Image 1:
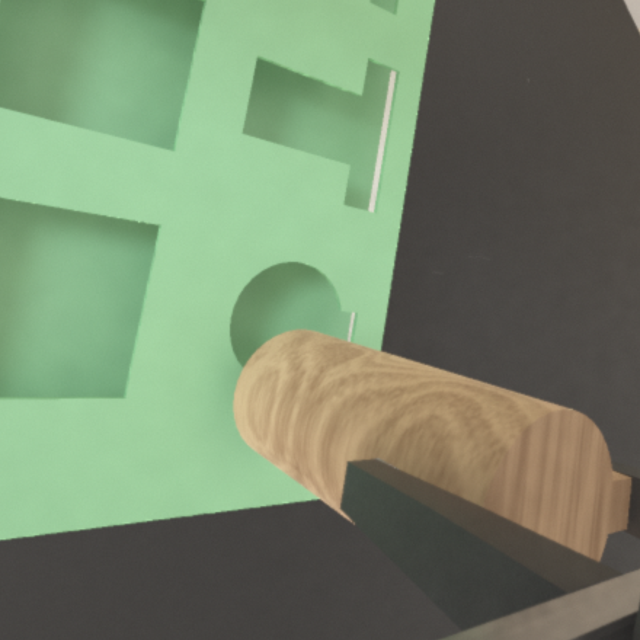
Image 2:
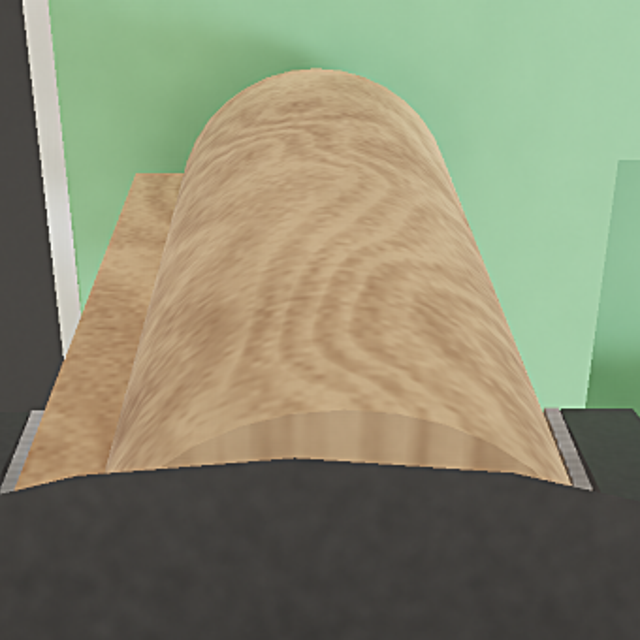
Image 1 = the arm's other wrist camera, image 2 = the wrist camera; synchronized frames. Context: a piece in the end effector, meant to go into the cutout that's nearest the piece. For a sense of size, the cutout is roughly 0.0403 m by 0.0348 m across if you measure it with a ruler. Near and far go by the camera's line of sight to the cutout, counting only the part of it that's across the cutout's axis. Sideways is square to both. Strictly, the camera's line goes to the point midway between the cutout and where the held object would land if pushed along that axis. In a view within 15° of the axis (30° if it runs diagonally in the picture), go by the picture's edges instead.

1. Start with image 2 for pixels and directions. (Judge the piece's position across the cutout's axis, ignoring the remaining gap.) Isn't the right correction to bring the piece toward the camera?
No
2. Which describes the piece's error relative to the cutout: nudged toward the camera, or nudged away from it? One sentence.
It's nudged toward the camera.
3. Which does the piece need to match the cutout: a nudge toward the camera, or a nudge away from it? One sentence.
It needs a nudge away from the camera.
